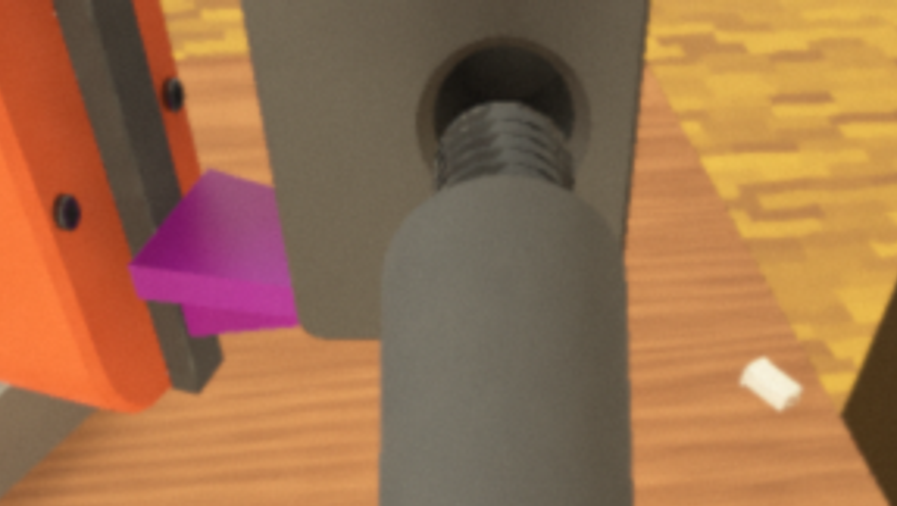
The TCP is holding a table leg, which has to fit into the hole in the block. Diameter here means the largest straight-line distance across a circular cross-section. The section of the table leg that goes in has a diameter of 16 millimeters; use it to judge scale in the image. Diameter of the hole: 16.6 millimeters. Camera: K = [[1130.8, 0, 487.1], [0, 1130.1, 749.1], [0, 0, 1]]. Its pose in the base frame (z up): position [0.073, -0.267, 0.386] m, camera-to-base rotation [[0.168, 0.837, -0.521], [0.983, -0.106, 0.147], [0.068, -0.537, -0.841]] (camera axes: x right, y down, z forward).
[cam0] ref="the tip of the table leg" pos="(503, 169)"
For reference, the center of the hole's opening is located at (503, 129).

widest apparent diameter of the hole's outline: 143 px
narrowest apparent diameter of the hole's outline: 141 px
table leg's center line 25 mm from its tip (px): (504, 315)
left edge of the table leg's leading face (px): (438, 170)
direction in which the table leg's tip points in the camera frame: [0.00, -0.85, 0.52]
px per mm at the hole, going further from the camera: 8.5
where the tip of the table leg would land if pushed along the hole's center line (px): (503, 128)
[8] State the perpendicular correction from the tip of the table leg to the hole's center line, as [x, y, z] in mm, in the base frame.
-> [0.0, 0.0, -0.1]
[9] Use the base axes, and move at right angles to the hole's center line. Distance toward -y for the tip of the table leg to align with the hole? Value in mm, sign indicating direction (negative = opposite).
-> 0.0
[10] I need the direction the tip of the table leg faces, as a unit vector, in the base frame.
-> [-0.99, 0.17, 0.02]
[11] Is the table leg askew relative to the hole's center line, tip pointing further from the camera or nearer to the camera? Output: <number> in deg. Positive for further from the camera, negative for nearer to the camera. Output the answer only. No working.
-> 0
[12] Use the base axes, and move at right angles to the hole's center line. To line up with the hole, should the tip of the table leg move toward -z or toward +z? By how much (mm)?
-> 0.1 mm -z
